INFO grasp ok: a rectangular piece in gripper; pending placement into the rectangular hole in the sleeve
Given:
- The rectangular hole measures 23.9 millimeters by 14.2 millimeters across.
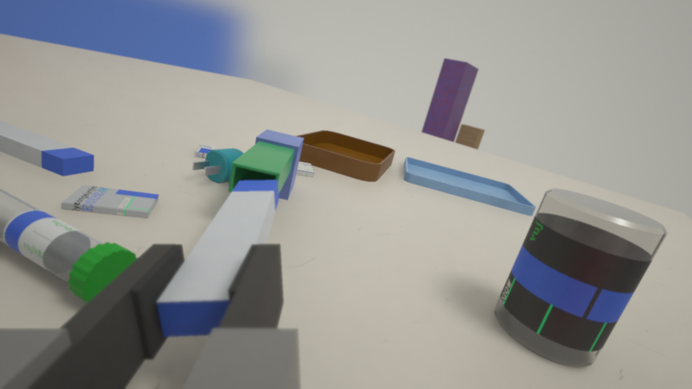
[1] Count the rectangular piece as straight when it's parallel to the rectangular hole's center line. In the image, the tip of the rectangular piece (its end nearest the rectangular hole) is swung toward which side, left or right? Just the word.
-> left
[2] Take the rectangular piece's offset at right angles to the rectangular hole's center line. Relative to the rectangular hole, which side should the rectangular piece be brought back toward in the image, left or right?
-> Left
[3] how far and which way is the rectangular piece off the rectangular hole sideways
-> 5 mm right
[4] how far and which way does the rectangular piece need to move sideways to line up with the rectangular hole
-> 5 mm left
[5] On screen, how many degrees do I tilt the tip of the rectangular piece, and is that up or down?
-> 2°, down
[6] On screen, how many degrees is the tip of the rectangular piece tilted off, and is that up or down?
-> 2°, up
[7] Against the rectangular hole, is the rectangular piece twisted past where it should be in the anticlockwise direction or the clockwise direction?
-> anticlockwise
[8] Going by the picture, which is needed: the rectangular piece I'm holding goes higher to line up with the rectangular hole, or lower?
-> higher
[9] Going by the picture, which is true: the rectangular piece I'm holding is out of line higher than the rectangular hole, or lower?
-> lower
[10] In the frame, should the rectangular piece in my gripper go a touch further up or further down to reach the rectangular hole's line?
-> up
